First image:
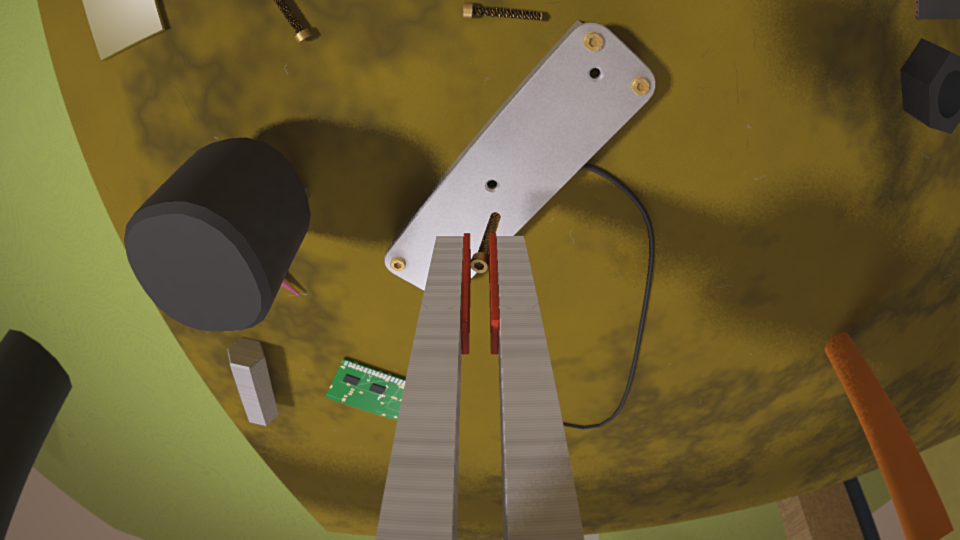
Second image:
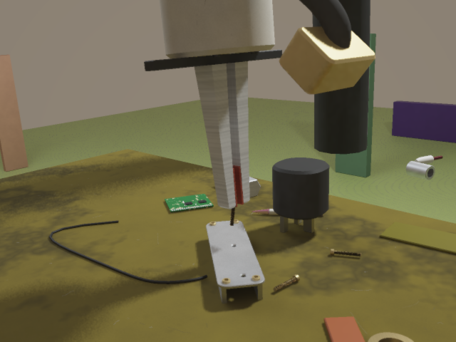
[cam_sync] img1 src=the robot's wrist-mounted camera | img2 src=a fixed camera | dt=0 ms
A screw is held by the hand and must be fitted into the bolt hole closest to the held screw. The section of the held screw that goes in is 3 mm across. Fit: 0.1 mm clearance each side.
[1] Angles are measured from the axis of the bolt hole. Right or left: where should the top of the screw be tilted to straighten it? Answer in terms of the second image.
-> left

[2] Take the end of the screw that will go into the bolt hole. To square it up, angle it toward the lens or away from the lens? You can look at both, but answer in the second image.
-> Away from the lens

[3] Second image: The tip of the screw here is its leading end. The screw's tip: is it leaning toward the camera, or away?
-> toward

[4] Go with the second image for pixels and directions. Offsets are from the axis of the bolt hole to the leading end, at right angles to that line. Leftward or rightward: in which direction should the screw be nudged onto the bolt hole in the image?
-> Rightward

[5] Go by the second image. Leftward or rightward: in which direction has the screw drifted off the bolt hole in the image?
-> Leftward

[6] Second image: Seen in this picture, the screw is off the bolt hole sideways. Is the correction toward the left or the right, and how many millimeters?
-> Toward the right, 1 mm
